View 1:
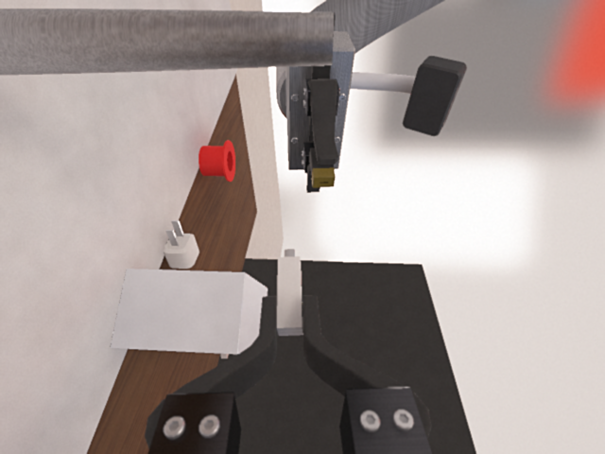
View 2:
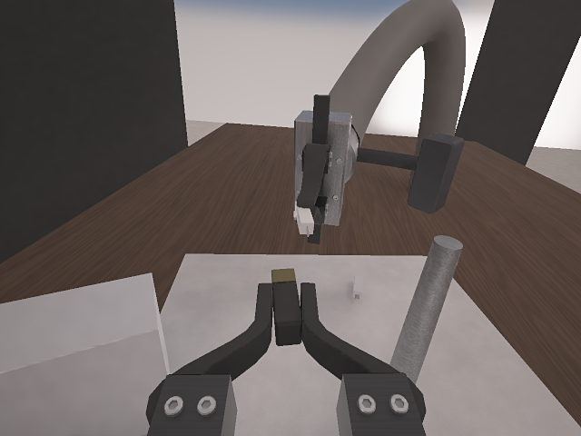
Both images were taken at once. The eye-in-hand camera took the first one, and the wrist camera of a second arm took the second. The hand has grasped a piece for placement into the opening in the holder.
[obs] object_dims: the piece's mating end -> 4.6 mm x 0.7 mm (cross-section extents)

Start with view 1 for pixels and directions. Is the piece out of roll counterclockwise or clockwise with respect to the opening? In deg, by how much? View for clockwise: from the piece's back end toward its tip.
Unclear from this view: somewhere between 2 degrees clockwise and 28 degrees counterclockwise. I'd look again from closer, or from another side.

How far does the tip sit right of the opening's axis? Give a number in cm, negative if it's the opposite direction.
-2.03

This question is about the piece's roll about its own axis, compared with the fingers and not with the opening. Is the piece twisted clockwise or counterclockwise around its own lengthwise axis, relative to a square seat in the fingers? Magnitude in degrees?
Hard to tell from this view: somewhere between 2 degrees clockwise and 28 degrees counterclockwise. I'd look again from closer, or from another side.

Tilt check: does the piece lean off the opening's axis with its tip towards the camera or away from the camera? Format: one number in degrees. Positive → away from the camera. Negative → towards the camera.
0

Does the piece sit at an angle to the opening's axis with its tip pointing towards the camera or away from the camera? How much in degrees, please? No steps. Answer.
0 degrees

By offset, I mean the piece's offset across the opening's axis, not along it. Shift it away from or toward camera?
Away

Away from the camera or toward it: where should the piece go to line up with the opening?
Away from it

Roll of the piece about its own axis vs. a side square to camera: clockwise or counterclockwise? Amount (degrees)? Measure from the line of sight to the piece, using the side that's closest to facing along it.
Can't tell exactly from this view: probably between 8 degrees clockwise and 35 degrees counterclockwise. I'd look again from closer, or from another side.
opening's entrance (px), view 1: [324, 182]
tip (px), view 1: [289, 249]
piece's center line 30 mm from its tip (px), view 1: [290, 318]
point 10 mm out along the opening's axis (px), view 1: [325, 195]
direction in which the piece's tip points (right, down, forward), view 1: [-0.03, -0.81, 0.59]
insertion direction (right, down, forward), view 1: [-0.06, -0.81, 0.59]
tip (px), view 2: [308, 234]
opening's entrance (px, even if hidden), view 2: [282, 279]
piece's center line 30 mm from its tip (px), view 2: [302, 209]
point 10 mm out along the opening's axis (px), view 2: [280, 263]
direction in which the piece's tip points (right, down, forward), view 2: [0.11, 0.54, -0.84]
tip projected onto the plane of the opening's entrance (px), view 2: [328, 310]
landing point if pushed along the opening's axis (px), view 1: [285, 155]

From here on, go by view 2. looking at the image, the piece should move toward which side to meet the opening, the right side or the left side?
the left side

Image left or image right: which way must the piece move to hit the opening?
Image left
